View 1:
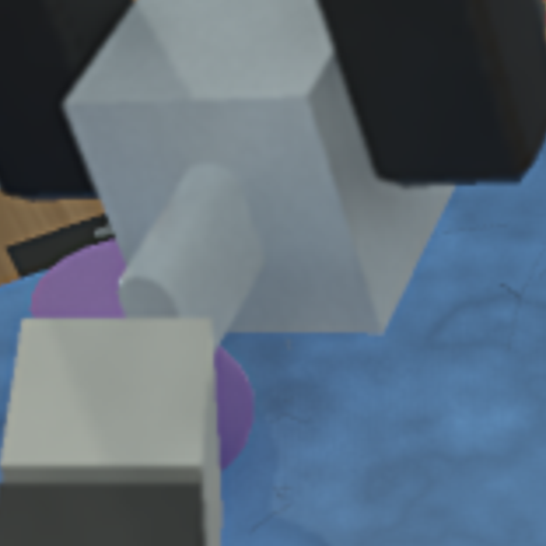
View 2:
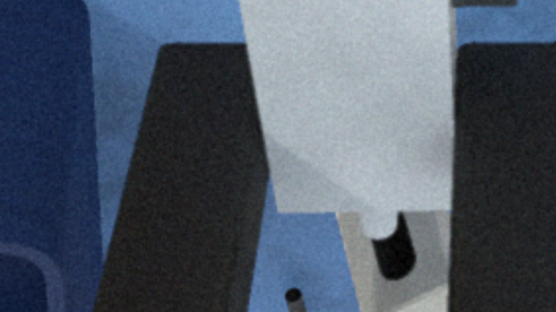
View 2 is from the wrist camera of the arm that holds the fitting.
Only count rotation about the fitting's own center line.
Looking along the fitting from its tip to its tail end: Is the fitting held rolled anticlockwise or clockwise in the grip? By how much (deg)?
1° clockwise
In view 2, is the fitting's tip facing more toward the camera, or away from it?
Away
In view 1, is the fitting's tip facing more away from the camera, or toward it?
Toward
